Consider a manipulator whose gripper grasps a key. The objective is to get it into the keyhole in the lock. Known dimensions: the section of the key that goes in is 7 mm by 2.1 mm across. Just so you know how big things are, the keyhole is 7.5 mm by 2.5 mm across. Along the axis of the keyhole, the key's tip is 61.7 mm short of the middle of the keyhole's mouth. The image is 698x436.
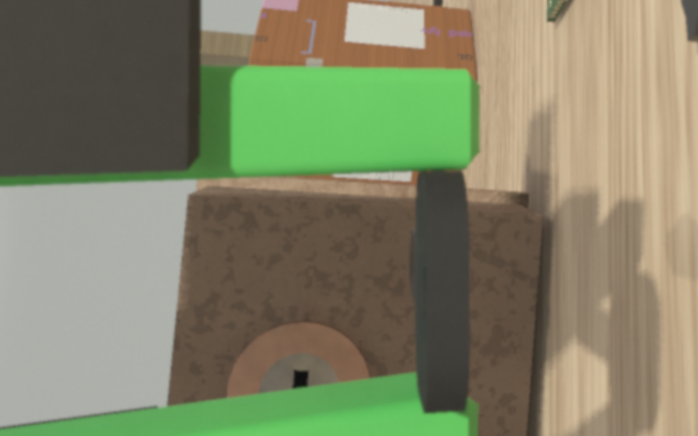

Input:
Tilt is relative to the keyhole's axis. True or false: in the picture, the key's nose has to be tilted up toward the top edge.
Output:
True
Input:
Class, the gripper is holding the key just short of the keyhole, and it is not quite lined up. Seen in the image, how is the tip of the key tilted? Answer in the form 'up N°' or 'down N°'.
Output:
down 3°
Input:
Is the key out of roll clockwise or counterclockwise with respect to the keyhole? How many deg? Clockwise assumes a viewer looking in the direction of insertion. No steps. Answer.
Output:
counterclockwise, 5°
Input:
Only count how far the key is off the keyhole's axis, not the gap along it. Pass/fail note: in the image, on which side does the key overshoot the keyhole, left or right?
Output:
Right
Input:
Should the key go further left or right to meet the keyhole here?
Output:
left
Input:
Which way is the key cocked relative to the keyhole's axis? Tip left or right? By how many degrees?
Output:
right, 1°
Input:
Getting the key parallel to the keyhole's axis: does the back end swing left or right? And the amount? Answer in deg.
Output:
right, 1°
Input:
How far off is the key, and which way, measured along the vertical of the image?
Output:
30 mm toward the top
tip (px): (418, 257)
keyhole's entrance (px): (299, 392)
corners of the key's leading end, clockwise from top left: (409, 248), (427, 247), (427, 266), (409, 267)
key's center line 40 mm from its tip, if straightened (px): (457, 323)
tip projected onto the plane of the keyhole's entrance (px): (392, 213)
